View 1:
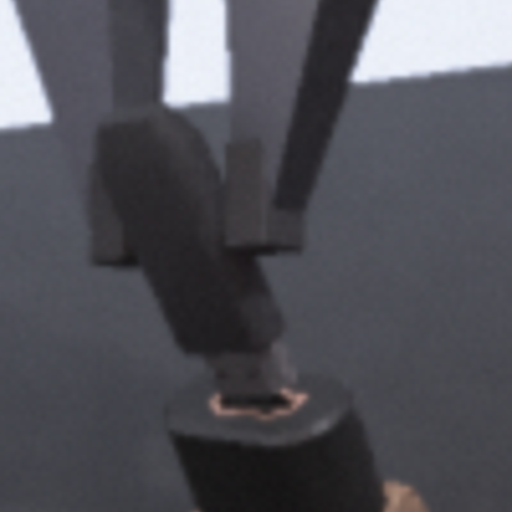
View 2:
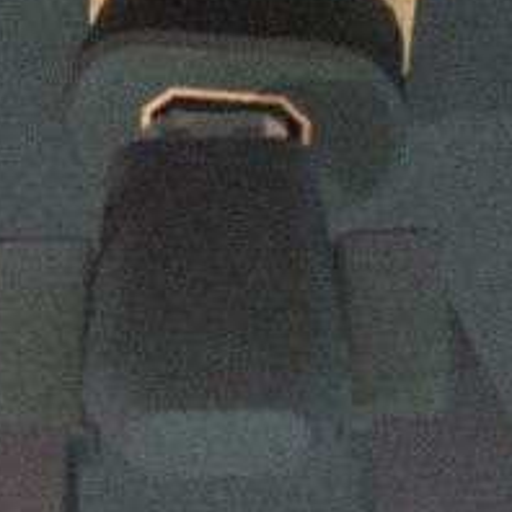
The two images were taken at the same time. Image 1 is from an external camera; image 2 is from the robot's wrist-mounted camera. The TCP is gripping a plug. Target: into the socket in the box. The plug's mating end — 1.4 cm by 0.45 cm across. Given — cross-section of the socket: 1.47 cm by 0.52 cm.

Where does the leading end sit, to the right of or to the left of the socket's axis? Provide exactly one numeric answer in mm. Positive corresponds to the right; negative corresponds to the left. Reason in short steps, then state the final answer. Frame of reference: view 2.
Leading end at [212, 134], socket at [225, 124]
Gap along the axis ≈ 2.4 mm
Pushed straight in, it lands at [214, 124]
Its miss has a component of 10.9 px to the left
Scale that way ≈ 10.49 px/mm
Offset = 10.9 / 10.49 = 1.0 mm
=> -1.0
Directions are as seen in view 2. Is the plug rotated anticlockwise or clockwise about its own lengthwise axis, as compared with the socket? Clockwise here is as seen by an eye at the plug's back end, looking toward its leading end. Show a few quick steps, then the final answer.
Across its leading end, its midline runs from [137, 136] to [286, 133]
Matched to the socket, that would run from [137, 132] to [286, 137]
So it's rolled about 4° anticlockwise
=> anticlockwise
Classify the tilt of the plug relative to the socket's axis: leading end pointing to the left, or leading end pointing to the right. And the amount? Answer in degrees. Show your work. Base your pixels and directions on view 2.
Leading end at [212, 134]
30 mm back along its center line: [215, 301]
If it were straight, that would be at [173, 297]
The difference has a component of 42.7 px to the right
At about 13.01 px/mm, that's 42.7 / 13.01 = 3.3 mm
Its back end leans asin(3.3 / 30) = 6° that way, so its leading end points to the left
=> 6° left
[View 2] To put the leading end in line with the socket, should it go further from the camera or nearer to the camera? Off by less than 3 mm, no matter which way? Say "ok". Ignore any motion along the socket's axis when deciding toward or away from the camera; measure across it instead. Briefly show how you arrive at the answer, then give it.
View 2: leading end at [212, 134], socket at [225, 124]
View 1: leading end at [255, 389], socket at [254, 402]
Let g be the gap along the axis, d the offset away from view 2's camera, and s the offset to the right in view 2
s ≈ -1.0 mm
In view 2 it looks 1.3 mm out along the axis: 0.42 g + 0.91 d + 0.01 s = 1.3
In view 1 it looks 1.8 mm out along the axis: 0.87 g + 0.28 d + 0.4 s = 1.8
Solving: g = 2.4 mm, d = 0.3 mm
=> ok
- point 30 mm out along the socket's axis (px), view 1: [195, 235]
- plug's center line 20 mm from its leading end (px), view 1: [205, 278]
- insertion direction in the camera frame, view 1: [0.31, 0.81, 0.50]
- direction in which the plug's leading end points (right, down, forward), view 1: [0.39, 0.82, 0.42]
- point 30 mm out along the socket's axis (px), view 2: [190, 282]
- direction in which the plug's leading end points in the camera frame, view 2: [-0.02, -0.56, 0.83]
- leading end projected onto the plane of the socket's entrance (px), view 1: [260, 402]
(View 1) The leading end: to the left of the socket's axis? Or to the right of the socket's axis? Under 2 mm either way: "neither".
neither
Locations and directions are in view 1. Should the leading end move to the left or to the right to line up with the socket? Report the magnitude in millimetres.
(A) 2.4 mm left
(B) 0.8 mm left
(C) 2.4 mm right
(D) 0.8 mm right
B
